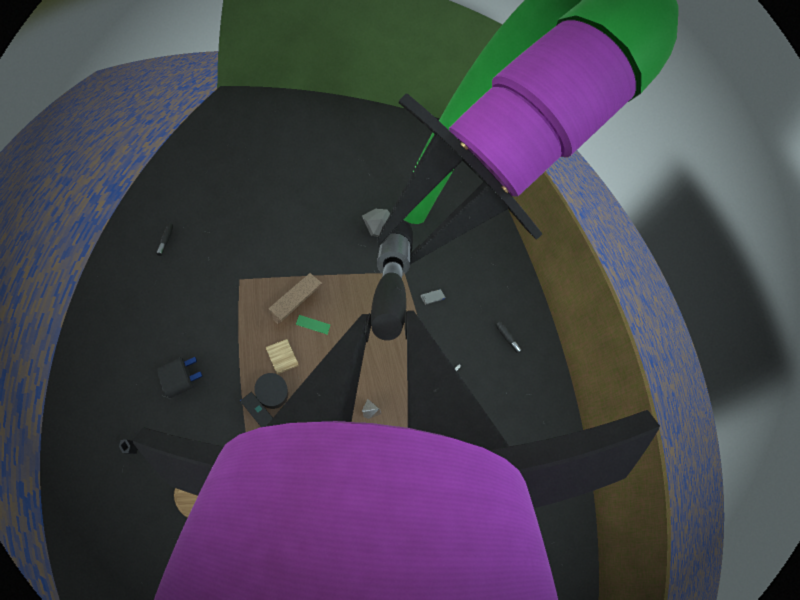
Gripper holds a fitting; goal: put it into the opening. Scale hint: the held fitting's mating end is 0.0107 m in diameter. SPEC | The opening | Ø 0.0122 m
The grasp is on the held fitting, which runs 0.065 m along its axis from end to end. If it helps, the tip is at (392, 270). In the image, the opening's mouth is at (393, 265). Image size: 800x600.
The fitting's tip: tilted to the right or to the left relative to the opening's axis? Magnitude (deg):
0°

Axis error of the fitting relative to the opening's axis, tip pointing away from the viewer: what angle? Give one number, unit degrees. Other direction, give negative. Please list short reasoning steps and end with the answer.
If it were straight, the fitting would be seen about 37° from end-on
It's seen about 18° from end-on
Its tail end leans 37 - 18 = 19° toward the viewer, so its tip points away from the viewer
=> 19

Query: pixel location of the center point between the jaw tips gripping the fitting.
(388, 316)

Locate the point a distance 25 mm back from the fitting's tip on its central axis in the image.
(391, 286)

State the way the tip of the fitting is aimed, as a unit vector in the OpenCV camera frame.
[0.01, -0.41, 0.91]

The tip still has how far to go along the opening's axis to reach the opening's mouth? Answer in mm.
5.9 mm

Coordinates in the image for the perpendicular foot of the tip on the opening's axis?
(392, 271)

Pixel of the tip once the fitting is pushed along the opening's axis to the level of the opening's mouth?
(393, 264)
